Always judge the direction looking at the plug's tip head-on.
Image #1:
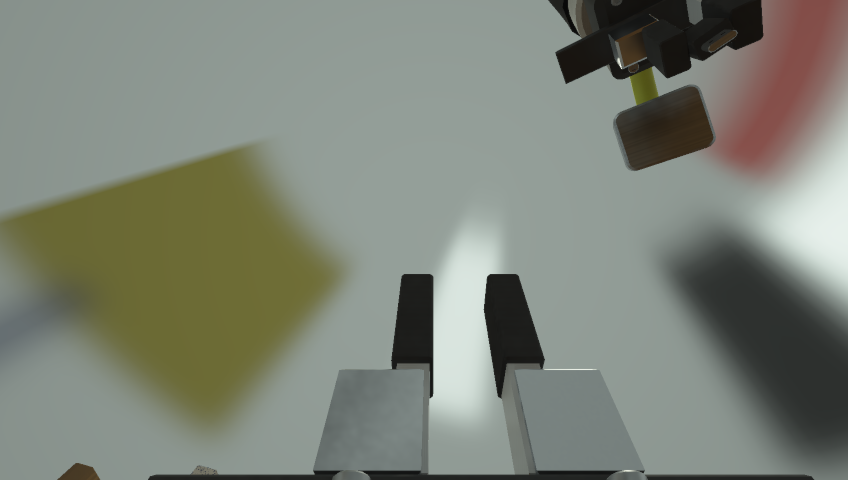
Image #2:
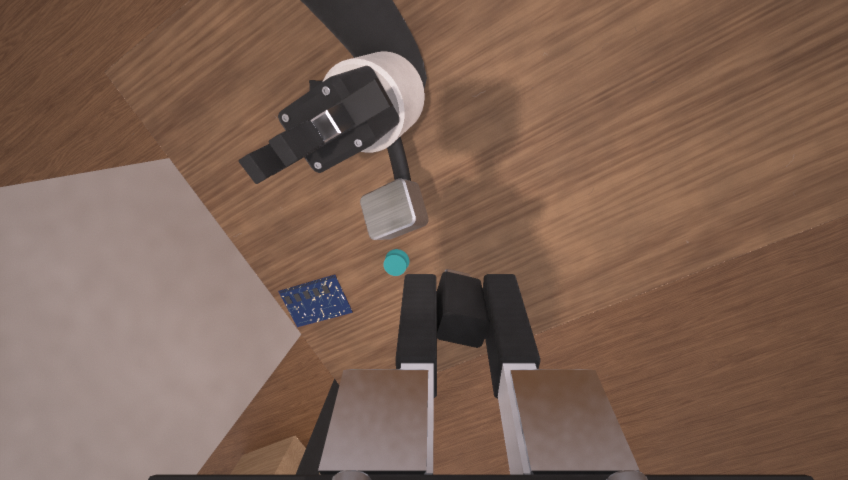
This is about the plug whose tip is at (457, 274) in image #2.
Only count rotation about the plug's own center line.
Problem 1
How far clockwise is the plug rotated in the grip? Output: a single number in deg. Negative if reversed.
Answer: -15

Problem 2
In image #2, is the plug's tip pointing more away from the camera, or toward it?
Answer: Away
